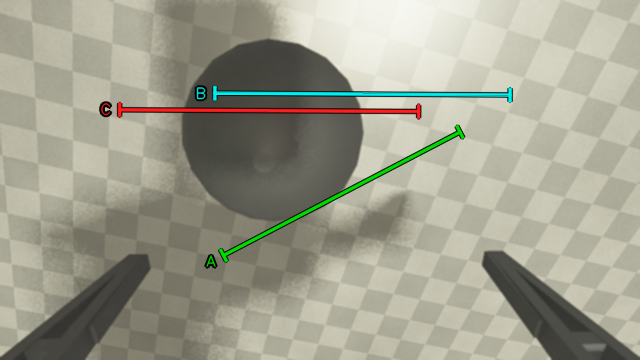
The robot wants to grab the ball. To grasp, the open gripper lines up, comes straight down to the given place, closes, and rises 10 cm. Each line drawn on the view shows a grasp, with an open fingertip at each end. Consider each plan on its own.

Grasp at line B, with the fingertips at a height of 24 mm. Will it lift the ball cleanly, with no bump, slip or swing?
No.

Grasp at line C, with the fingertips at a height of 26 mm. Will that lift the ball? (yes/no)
yes
